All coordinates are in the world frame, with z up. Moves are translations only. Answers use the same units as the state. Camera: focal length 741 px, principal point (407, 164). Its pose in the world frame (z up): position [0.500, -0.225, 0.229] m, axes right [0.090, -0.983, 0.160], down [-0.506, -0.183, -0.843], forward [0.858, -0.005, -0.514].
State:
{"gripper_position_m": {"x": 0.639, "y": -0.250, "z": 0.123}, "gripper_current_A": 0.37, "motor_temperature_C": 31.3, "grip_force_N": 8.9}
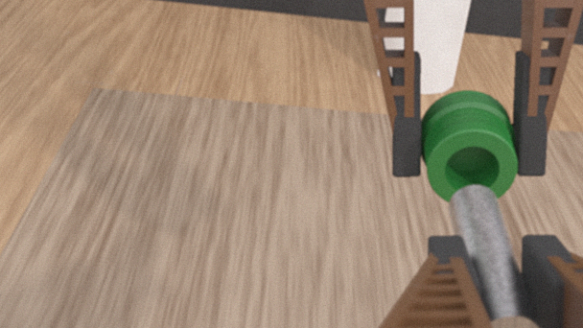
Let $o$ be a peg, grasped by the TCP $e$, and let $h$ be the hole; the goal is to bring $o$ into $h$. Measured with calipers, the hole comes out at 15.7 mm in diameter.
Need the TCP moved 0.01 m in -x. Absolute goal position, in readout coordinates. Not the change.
{"x": 0.629, "y": -0.250, "z": 0.123}

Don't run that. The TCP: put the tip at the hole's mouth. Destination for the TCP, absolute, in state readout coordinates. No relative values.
{"x": 0.656, "y": -0.249, "z": 0.124}

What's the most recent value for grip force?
8.9 N
